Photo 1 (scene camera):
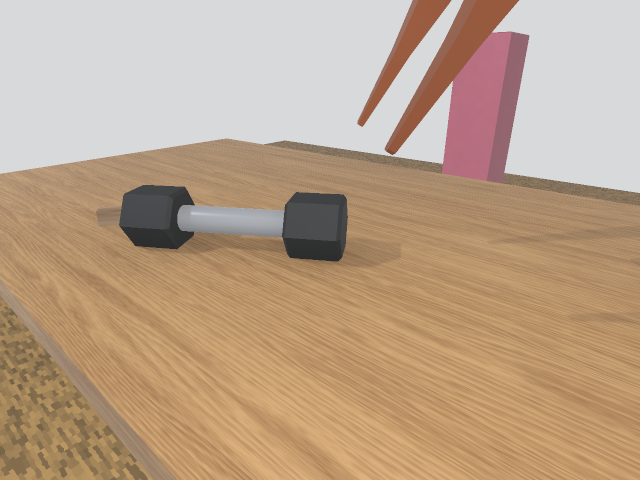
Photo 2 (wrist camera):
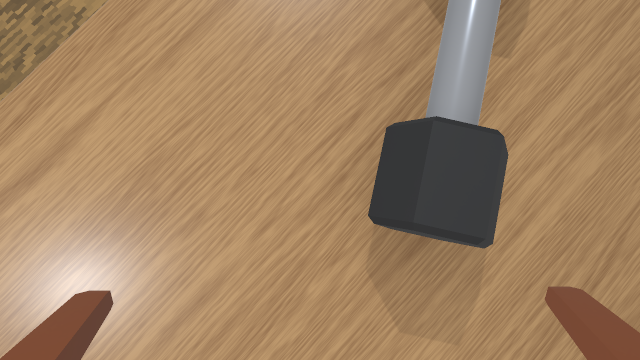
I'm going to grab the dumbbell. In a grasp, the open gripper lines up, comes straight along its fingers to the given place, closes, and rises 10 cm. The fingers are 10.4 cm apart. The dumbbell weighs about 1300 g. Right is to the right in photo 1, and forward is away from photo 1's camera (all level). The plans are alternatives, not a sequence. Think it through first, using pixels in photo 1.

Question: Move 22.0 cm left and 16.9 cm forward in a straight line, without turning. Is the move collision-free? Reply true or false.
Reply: Path of the gripper's tip: [371, 136] to [143, 112]
Height above the table: 11.0 cm to 11.0 cm
Nothing is in the way.
Answer: true

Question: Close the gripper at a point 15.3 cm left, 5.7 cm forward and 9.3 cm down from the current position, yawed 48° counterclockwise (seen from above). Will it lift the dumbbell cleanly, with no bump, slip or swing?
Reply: Open fingertips: [154, 221] and [223, 249]
Their height above the table: 1.6 cm
Way in: a finger hits the dumbbell at [162, 193].
Answer: No
